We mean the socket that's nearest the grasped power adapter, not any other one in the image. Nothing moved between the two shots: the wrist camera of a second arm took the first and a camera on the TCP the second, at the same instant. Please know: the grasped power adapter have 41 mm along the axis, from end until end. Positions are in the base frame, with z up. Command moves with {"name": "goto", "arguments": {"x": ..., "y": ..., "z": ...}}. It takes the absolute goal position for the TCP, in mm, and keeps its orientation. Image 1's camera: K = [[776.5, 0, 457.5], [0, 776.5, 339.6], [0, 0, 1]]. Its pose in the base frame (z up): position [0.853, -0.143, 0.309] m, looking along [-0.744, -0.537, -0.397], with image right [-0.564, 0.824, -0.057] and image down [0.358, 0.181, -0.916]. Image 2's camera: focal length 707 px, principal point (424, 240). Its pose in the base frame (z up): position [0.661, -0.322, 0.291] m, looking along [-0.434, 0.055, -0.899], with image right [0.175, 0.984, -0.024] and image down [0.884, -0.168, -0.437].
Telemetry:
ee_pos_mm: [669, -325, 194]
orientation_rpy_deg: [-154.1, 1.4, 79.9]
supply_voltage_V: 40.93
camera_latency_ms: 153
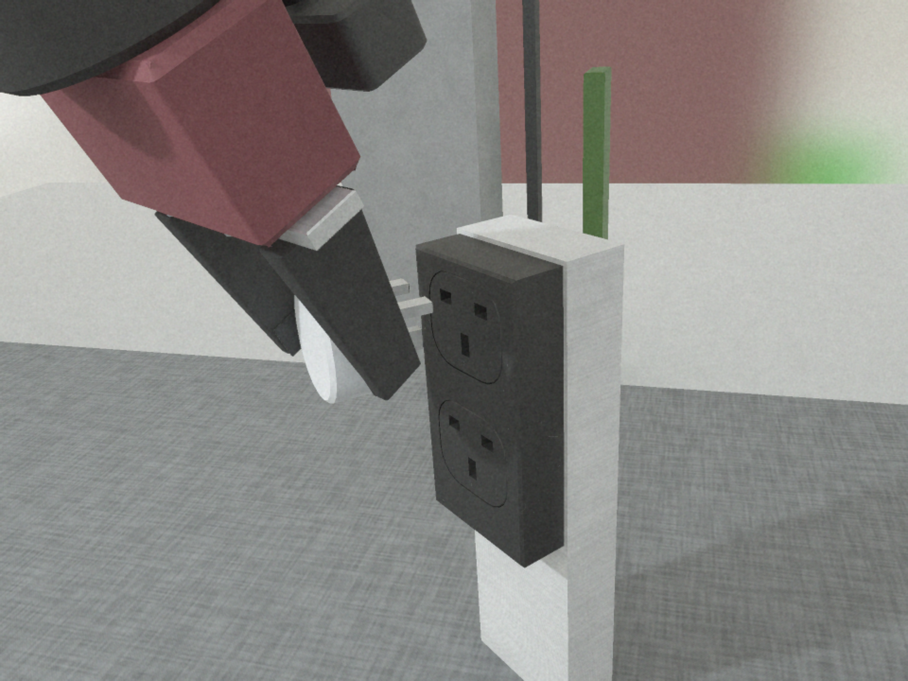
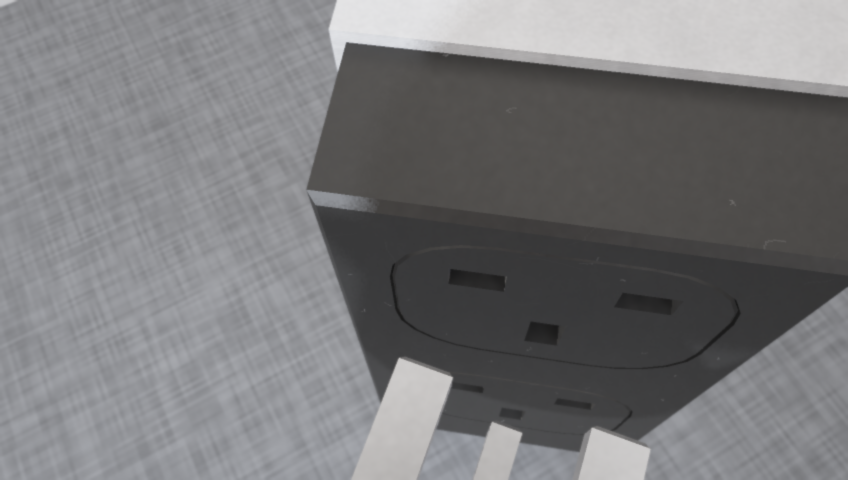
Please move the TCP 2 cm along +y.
{"name": "goto", "arguments": {"x": 669, "y": -305, "z": 194}}
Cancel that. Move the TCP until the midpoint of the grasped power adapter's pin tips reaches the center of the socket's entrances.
{"name": "goto", "arguments": {"x": 655, "y": -315, "z": 187}}
